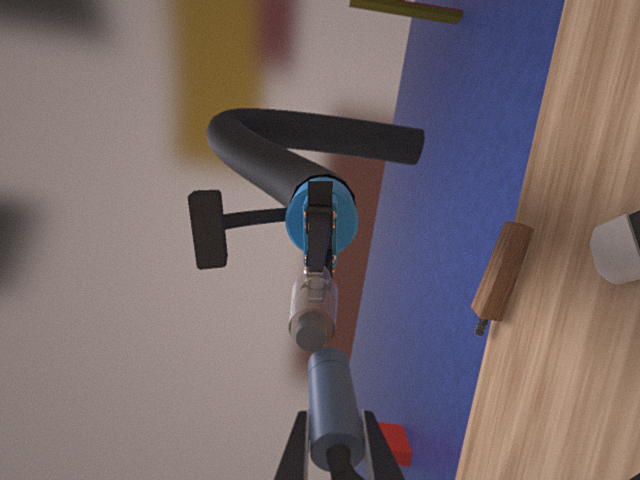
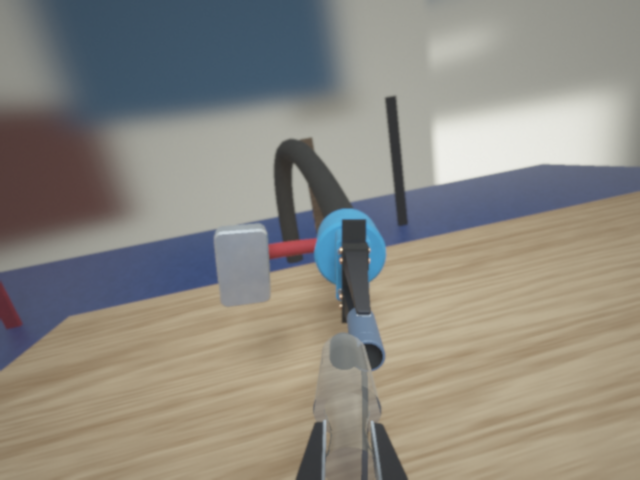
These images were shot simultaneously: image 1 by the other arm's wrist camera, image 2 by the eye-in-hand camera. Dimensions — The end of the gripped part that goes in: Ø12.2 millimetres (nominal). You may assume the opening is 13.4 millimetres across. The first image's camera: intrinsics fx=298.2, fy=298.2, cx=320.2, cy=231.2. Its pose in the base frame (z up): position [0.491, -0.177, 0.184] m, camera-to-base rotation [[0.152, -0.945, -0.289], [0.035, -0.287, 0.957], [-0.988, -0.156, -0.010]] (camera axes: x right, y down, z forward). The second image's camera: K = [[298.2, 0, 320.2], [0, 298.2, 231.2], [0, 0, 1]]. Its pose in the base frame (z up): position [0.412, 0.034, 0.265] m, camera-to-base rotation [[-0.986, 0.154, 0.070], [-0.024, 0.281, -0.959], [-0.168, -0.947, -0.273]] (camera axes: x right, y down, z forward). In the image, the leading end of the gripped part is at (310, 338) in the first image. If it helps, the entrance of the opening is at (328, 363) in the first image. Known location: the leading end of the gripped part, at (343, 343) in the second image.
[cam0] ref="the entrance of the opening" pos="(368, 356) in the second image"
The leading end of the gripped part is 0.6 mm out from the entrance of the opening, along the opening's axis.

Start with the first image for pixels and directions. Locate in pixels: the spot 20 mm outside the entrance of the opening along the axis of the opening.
(324, 331)
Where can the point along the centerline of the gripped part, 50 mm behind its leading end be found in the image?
(316, 279)
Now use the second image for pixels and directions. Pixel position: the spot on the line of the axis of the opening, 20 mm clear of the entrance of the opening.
(374, 388)
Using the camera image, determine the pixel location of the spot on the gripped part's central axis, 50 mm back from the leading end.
(349, 455)
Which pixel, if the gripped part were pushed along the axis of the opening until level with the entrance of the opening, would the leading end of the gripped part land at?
(343, 342)
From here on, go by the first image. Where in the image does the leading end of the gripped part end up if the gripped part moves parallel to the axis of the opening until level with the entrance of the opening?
(310, 339)
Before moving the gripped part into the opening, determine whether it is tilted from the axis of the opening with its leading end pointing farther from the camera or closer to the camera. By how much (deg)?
0 deg
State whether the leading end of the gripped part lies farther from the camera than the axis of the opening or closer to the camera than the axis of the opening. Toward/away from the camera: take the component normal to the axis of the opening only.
Closer
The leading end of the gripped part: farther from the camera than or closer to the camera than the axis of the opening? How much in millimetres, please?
Closer, 11.6 mm
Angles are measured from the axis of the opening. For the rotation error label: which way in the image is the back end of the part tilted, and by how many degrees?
Right, 5°
